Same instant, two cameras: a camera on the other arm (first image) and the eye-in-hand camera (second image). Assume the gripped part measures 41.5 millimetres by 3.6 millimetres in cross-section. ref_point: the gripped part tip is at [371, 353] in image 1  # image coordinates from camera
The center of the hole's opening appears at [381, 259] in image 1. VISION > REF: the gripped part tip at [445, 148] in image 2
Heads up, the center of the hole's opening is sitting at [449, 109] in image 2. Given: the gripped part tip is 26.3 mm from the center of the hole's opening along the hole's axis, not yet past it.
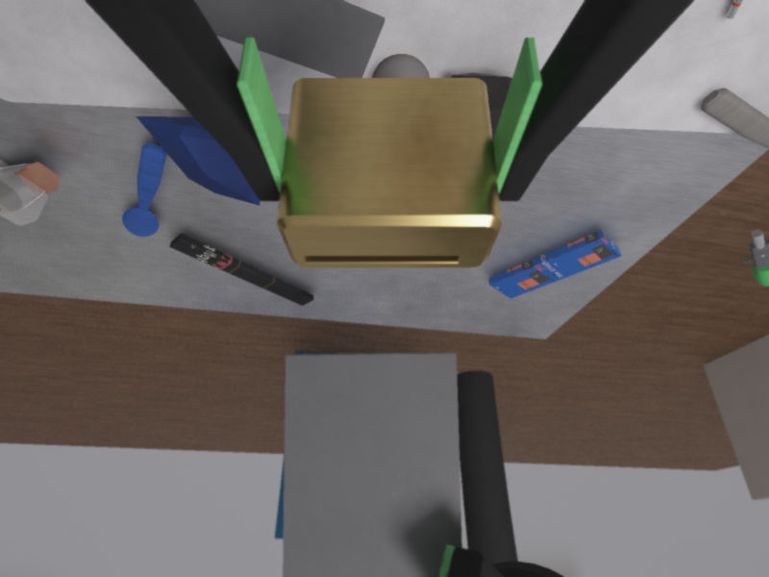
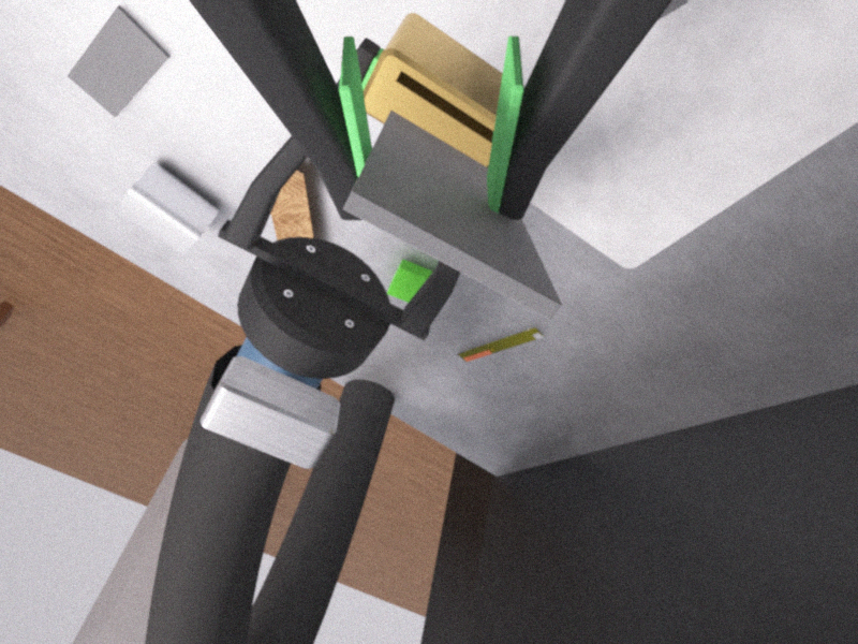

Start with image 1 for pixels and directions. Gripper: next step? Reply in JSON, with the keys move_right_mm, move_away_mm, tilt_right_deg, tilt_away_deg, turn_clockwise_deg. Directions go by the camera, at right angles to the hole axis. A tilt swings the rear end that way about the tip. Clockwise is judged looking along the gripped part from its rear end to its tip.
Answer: {"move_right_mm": 2.4, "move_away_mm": 0.8, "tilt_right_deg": -1, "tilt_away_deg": -17, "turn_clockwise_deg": 2}
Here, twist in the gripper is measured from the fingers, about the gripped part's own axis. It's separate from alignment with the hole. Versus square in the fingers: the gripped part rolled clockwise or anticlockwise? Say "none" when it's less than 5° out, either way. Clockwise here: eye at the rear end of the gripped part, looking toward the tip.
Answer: clockwise
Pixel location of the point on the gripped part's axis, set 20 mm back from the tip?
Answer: [371, 437]
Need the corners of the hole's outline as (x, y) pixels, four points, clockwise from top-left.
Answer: [302, 256], [459, 256], [457, 263], [305, 263]
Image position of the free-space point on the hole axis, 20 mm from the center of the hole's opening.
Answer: [380, 330]
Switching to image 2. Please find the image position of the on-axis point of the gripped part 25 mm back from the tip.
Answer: [447, 167]
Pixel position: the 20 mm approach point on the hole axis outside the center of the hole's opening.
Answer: [442, 134]
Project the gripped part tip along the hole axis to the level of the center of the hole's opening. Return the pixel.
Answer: [454, 115]
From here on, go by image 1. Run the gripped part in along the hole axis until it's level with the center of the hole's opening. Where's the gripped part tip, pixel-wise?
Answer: [372, 258]
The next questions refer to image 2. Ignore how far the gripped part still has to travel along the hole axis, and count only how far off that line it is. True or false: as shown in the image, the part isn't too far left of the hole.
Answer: True
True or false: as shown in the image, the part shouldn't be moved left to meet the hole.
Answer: False
